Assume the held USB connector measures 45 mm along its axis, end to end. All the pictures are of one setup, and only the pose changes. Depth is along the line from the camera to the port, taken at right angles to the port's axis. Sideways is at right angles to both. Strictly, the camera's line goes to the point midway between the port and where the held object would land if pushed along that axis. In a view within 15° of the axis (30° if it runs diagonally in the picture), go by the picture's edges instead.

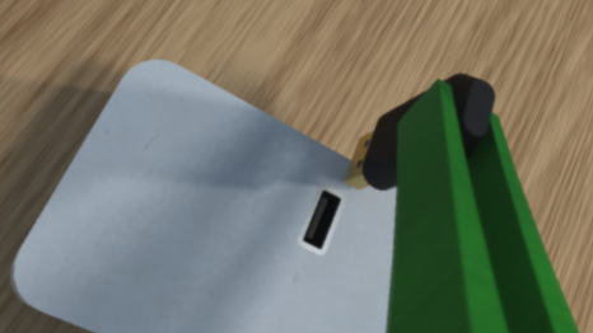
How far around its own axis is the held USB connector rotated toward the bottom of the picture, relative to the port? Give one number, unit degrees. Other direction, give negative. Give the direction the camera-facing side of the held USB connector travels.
0
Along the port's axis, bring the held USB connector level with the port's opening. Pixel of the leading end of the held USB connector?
(358, 164)
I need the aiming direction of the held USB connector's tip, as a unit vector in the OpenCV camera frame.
[-0.49, 0.31, 0.81]

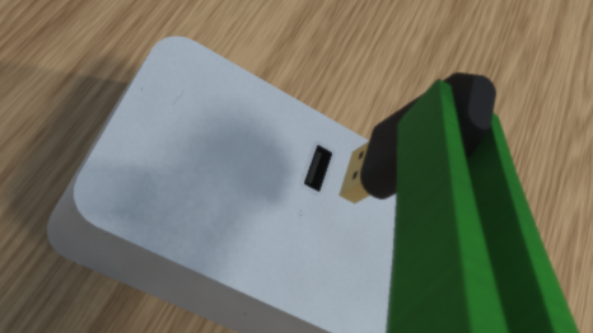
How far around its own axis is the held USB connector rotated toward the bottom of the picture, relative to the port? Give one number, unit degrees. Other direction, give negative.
0
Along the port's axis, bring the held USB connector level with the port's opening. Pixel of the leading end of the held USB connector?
(305, 205)
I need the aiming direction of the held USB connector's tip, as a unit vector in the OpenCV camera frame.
[-0.54, 0.40, 0.74]

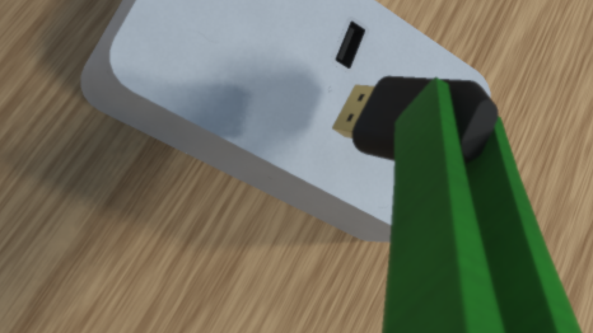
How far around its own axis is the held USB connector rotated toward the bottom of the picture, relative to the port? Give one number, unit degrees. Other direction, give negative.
-2
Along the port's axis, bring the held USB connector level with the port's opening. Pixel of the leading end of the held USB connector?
(322, 117)
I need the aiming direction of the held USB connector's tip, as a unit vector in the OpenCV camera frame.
[-0.55, -0.04, 0.84]
